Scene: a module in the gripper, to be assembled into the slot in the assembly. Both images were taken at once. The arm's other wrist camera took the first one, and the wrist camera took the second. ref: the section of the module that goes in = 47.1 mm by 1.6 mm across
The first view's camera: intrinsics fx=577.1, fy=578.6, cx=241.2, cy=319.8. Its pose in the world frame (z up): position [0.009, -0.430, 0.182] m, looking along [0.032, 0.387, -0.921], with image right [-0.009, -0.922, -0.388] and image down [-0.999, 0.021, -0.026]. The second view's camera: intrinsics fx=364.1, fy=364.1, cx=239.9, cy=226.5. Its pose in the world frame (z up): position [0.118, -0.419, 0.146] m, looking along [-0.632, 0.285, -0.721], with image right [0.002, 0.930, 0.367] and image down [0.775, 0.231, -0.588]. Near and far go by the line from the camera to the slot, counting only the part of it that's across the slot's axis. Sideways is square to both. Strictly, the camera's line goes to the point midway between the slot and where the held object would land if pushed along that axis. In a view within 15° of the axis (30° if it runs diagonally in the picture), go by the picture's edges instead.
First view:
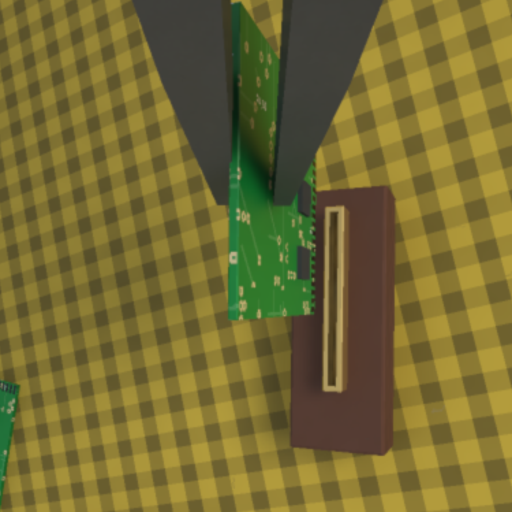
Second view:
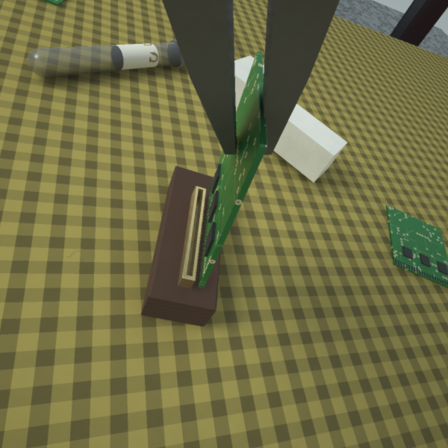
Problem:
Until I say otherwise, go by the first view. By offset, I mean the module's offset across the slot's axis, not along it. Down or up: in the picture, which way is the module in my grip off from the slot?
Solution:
up
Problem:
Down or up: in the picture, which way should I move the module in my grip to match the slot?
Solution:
down
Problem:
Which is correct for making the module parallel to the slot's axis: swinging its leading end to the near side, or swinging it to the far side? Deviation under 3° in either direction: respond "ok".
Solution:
Near side
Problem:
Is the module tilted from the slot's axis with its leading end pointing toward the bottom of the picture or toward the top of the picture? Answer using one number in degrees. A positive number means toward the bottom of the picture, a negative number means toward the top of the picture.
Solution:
-1
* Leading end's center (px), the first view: [312, 215]
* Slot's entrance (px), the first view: [332, 298]
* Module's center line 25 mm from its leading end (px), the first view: [285, 197]
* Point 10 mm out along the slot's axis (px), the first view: [323, 296]
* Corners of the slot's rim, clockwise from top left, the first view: [329, 211], [338, 211], [336, 386], [327, 386]
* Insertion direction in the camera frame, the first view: [0.39, 0.03, 0.92]
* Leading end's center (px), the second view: [207, 231]
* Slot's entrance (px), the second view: [195, 228]
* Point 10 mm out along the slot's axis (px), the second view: [202, 213]
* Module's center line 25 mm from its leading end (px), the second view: [226, 180]
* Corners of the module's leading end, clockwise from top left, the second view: [209, 188], [213, 189], [203, 287], [198, 286]
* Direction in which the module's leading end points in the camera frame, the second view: [-0.31, 0.64, 0.70]
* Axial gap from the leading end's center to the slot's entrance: 22 mm
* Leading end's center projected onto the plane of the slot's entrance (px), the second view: [190, 263]
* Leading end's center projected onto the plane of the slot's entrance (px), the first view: [334, 231]
